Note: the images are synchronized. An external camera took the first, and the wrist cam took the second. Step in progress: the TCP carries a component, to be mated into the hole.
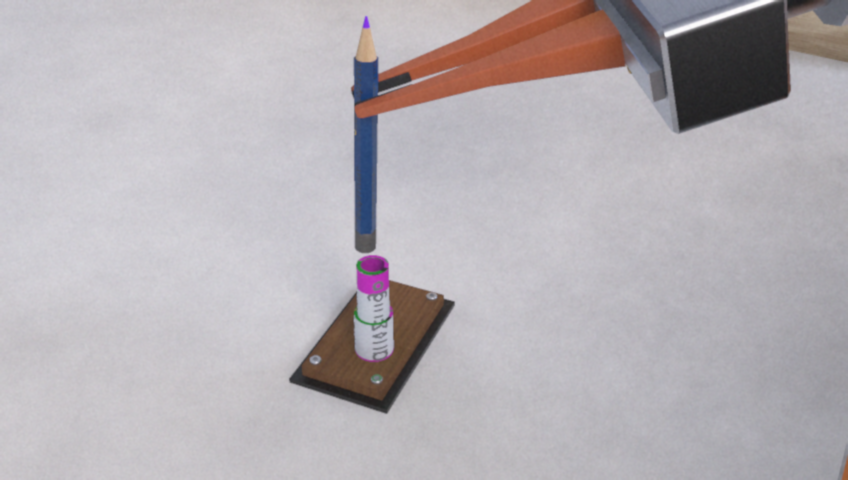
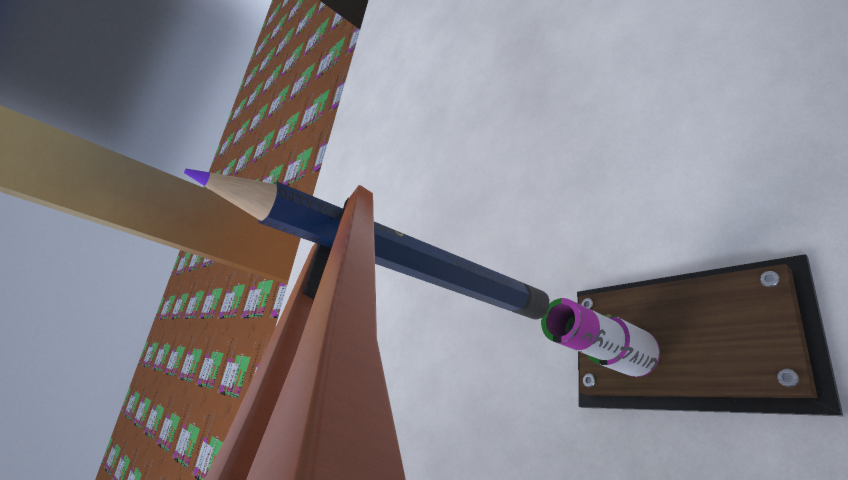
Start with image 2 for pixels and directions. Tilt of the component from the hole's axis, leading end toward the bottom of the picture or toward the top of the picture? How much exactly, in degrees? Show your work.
Leading end at (538, 305)
50 mm back along its center line: (438, 267)
If it were straight, that would be at (440, 261)
The difference has a component of 5.6 px toward the bottom of the picture
At about 3.27 px/mm, that's 5.6 / 3.27 = 1.7 mm
Its rear end leans asin(1.7 / 50) = 2° that way, so its leading end points toward the top of the picture
=> 2 degrees up
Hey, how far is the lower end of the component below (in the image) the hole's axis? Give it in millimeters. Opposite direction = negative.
-1.8
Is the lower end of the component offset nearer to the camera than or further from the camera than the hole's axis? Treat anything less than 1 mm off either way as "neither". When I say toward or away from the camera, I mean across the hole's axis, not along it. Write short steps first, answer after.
Image 2: leading end at (538, 305), hole at (560, 319)
Image 1: leading end at (365, 248), hole at (372, 264)
Let g be the gap along the axis, d the offset away from image 2's camera, and s the offset downward in image 2
s ≈ -1.8 mm
In image 2 it looks 8.8 mm out along the axis: 0.59 g + 0.8 d + 0.01 s = 8.8
In image 1 it looks 8.4 mm out along the axis: 0.8 g - 0.37 d - 0.48 s = 8.4
Solving: g = 10.8 mm, d = 3.0 mm
=> further
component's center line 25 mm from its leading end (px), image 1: (365, 207)
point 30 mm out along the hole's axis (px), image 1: (371, 216)
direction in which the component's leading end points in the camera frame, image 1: [-0.04, 0.80, 0.60]
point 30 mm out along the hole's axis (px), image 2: (508, 297)
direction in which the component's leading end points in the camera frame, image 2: [0.76, 0.31, 0.57]
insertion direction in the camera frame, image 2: [0.75, 0.35, 0.57]
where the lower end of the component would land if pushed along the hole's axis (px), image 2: (555, 312)
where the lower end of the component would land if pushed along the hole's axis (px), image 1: (365, 265)
